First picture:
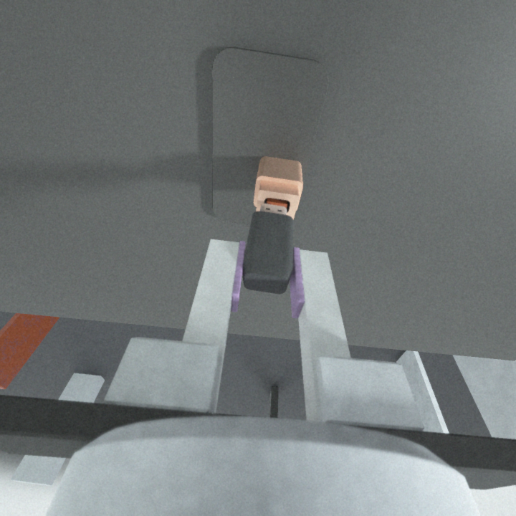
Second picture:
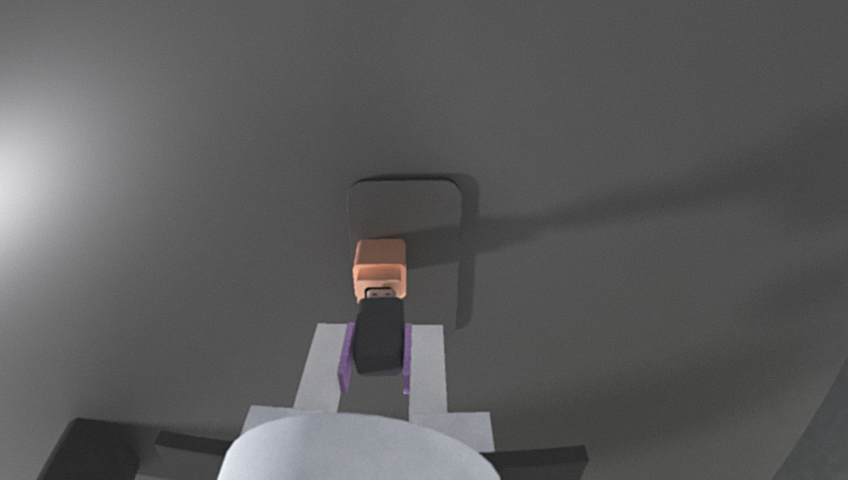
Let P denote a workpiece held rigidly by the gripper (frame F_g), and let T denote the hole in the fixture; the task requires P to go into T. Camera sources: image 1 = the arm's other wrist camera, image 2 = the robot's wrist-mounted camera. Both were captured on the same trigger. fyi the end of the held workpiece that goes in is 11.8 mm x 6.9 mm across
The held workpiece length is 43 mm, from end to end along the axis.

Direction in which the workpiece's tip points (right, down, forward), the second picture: [-0.05, -0.43, 0.90]
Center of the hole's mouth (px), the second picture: [378, 294]
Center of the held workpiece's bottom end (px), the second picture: [381, 296]
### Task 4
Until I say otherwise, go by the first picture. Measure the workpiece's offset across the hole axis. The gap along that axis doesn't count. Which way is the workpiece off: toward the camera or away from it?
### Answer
Away from the camera, 0.9 mm.
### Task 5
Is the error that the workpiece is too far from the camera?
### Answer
Yes
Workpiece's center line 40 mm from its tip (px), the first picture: [266, 278]
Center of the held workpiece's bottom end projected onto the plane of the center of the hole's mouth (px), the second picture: [382, 291]
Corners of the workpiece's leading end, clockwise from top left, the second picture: [366, 289], [396, 288], [396, 303], [367, 303]
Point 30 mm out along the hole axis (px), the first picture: [274, 248]
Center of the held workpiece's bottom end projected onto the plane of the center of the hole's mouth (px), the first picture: [273, 207]
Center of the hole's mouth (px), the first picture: [276, 205]
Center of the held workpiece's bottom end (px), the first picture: [273, 211]
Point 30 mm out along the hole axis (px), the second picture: [375, 341]
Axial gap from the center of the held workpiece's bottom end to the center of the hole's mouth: 3.2 mm
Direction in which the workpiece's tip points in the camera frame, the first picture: [0.10, -0.70, 0.70]
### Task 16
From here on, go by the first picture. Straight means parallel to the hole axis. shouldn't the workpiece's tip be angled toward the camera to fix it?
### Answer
no
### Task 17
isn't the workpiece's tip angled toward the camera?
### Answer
yes
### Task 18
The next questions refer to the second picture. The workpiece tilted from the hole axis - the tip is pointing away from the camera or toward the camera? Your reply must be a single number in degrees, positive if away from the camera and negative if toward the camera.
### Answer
+2
